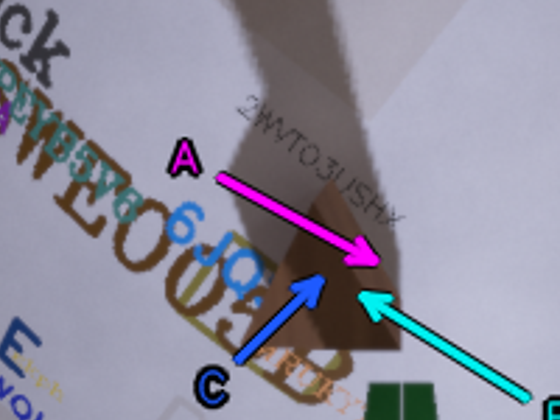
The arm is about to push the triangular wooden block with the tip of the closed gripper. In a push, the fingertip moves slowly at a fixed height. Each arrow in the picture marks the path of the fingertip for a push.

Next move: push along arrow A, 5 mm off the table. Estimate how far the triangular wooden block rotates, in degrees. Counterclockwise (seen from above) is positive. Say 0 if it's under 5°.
-61
